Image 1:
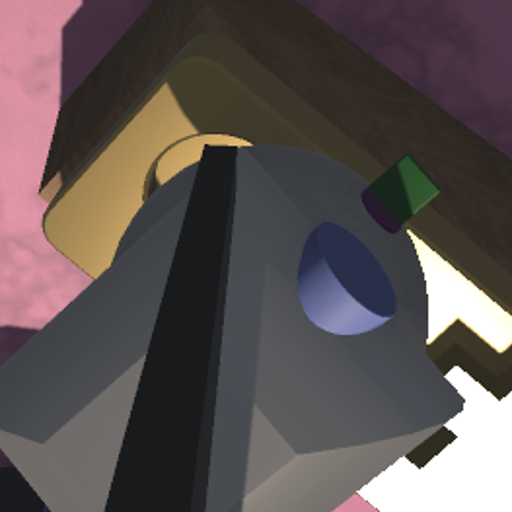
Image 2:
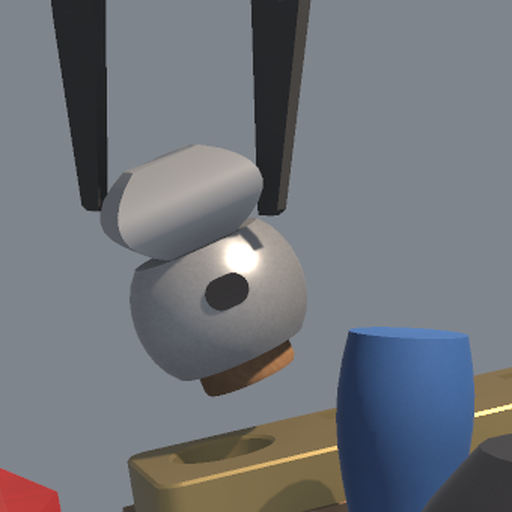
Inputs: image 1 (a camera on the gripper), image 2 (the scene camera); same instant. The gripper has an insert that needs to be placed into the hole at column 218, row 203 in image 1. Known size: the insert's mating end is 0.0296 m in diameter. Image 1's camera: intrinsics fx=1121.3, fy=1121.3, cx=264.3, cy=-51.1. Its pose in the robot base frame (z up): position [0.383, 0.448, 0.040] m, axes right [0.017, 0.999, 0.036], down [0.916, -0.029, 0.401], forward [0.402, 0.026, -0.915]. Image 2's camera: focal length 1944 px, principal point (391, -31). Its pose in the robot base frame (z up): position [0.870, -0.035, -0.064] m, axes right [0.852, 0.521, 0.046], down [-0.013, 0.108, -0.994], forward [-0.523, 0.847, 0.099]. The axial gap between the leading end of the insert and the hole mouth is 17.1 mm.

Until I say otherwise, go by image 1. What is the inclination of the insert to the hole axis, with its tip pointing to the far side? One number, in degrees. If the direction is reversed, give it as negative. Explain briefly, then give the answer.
Tip at (304, 255)
30 mm back along its center line: (259, 318)
If it were straight, that would be at (285, 351)
The difference has a component of 21.5 px to the near side
At about 5.27 px/mm, that's 21.5 / 5.27 = 4.1 mm
Its rear end leans asin(4.1 / 30) = 8° that way, so its tip points to the far side
Answer: 8
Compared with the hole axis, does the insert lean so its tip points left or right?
right
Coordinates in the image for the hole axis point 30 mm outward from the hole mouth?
(189, 284)
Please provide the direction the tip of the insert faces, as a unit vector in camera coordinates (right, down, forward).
[0.28, -0.08, 0.96]
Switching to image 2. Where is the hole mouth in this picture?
(222, 448)
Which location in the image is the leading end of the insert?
(251, 376)
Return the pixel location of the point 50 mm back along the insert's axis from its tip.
(188, 225)
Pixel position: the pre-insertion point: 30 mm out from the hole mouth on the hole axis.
(205, 348)
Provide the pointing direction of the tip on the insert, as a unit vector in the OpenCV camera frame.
[0.38, 0.92, 0.01]
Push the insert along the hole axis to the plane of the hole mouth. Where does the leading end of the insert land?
(260, 431)
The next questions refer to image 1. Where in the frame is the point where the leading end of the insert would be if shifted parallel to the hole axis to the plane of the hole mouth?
(312, 211)
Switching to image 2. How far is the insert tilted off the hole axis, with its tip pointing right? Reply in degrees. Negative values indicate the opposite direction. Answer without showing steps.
13
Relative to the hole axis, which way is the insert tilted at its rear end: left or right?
left
